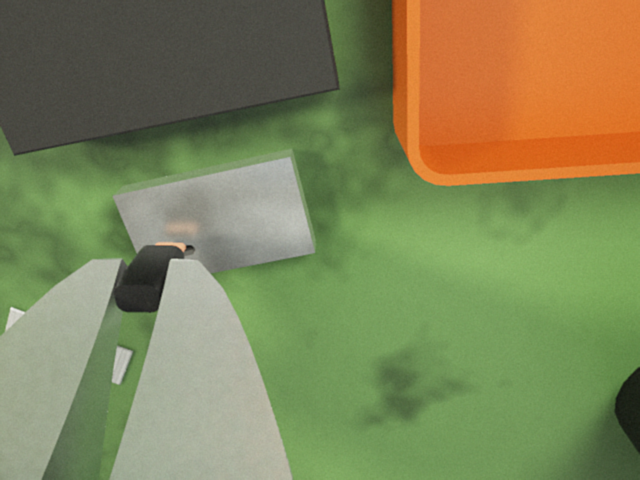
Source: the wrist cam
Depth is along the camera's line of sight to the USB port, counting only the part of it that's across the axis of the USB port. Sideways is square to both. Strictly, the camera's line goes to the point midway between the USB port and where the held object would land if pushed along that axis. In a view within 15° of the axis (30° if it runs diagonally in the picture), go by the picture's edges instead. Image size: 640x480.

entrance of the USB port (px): [180, 251]
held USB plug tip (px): [170, 246]
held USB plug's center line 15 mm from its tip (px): [153, 273]
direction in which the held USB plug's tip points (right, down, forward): [0.01, -0.42, 0.91]
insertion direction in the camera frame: [0.01, -0.43, 0.90]
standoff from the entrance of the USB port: 4 mm
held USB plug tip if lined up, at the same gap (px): [176, 258]
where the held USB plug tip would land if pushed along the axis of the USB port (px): [174, 240]
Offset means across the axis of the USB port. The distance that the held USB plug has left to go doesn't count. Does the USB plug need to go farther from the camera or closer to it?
Farther from the camera, by 2 mm.
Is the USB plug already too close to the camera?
Yes
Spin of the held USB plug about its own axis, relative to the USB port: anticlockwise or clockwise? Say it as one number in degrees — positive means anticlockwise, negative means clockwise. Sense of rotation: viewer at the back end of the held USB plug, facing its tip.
-13
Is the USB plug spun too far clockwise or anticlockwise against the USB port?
clockwise
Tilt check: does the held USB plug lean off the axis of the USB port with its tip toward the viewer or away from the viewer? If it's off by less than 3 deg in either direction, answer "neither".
neither
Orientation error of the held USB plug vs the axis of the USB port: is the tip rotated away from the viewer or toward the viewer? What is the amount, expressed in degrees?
1 deg away
